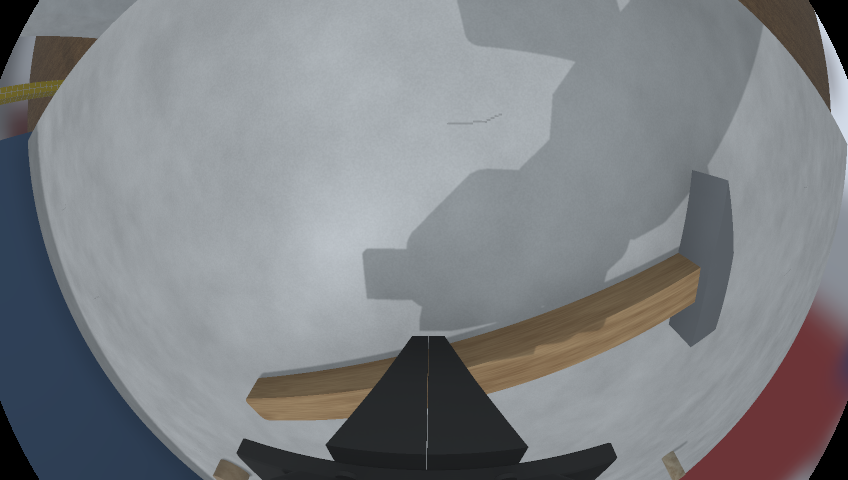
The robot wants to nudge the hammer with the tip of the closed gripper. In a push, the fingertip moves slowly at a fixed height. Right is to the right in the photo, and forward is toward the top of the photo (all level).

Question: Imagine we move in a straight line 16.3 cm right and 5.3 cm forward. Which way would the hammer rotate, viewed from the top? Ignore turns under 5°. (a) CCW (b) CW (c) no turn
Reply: b
